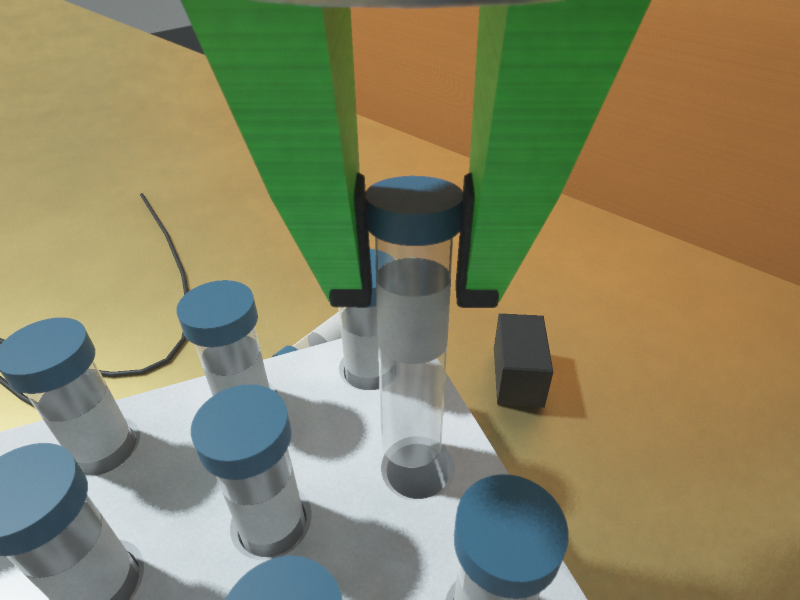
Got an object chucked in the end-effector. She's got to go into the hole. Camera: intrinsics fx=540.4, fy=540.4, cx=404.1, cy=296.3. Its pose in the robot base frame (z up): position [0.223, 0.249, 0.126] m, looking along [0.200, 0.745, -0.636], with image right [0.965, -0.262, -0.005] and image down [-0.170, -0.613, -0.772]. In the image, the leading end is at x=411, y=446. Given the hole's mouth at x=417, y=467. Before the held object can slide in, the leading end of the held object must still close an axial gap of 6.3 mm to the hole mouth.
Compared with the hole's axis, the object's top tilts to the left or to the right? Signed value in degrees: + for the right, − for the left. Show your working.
Leading end at x=411, y=446
50 mm back along its center line: x=413, y=276
If it were straight, that would be at x=412, y=291
The difference has a component of 0.7 px to the right
At about 5.07 px/mm, that's 0.7 / 5.07 = 0.1 mm
Its top leans asin(0.1 / 50) = 0° that way
So: 0

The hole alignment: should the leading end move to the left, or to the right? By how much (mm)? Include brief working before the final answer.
Leading end at x=411, y=446, hole at x=417, y=467
Gap along the axis ≈ 6.3 mm
Pushed straight in, it lands at x=411, y=460
Its miss has a component of 6.6 px to the left
Scale that way ≈ 3.87 px/mm
Offset = 6.6 / 3.87 = 1.7 mm
So: 1.7 mm right

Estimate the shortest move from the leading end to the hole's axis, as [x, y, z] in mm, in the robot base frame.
[1.1, -2.3, 0.0]

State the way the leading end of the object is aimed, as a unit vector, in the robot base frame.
[-0.03, -0.10, -0.99]

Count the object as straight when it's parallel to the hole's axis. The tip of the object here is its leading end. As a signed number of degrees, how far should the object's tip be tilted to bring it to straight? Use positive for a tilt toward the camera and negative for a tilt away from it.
-6°

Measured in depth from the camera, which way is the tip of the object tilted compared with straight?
Toward the camera

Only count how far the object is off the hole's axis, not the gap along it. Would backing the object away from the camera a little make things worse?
Yes

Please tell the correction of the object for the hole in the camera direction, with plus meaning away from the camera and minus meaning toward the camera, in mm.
-1.9 mm
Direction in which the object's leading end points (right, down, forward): [0.00, 0.84, 0.55]
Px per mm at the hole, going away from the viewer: 3.4
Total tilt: 6°
